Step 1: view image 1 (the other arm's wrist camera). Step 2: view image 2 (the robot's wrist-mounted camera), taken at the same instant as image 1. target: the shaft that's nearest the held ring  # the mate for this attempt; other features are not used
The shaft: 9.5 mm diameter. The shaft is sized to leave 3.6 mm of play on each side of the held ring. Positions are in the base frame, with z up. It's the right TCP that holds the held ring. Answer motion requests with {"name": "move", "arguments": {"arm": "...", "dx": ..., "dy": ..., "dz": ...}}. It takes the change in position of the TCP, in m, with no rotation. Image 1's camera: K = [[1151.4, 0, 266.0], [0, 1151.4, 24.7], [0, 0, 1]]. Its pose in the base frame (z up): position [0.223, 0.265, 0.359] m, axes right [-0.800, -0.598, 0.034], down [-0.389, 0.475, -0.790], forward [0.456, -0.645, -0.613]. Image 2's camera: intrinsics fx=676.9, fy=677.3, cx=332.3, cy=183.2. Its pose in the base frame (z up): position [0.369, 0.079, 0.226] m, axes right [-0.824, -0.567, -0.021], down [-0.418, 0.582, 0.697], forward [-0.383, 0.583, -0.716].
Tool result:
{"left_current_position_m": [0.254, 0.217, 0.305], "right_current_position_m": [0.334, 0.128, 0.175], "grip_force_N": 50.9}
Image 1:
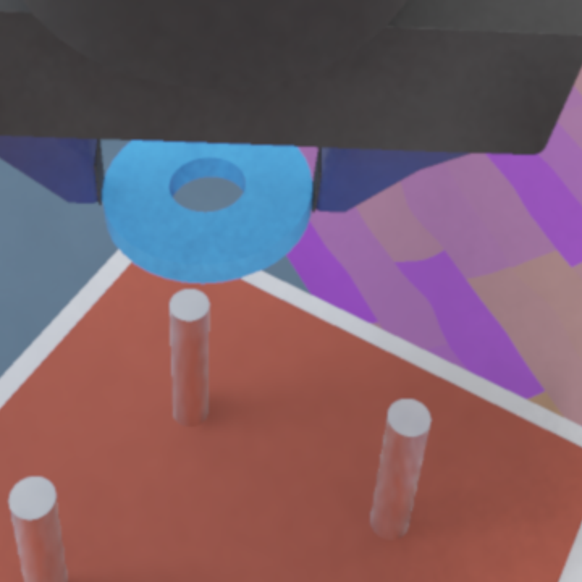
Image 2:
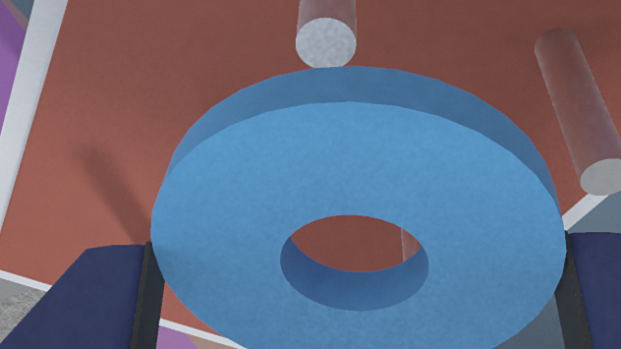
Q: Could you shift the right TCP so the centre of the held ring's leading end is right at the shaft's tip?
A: {"name": "move", "arguments": {"arm": "right", "dx": 0.005, "dy": 0.002, "dz": -0.037}}
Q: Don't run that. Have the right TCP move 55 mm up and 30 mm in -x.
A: {"name": "move", "arguments": {"arm": "right", "dx": -0.030, "dy": 0.000, "dz": 0.055}}
